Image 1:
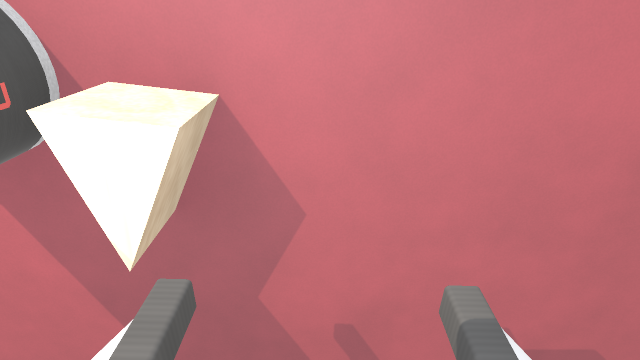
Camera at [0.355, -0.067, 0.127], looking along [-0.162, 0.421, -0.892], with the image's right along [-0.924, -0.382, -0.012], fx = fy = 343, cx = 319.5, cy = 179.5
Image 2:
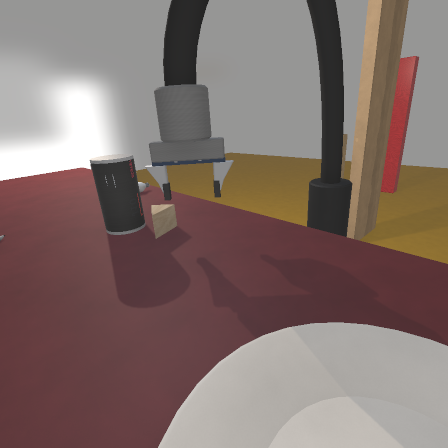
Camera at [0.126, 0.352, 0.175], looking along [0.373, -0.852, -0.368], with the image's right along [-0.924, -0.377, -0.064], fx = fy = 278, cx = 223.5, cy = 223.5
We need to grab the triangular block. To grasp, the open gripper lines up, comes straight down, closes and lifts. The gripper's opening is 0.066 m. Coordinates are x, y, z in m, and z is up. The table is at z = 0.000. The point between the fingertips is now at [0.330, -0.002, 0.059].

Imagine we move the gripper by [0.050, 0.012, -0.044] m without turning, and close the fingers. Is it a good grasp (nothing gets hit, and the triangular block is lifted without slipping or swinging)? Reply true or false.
true

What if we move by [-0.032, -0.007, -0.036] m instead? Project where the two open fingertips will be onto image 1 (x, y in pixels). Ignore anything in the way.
[316, 233] and [496, 238]
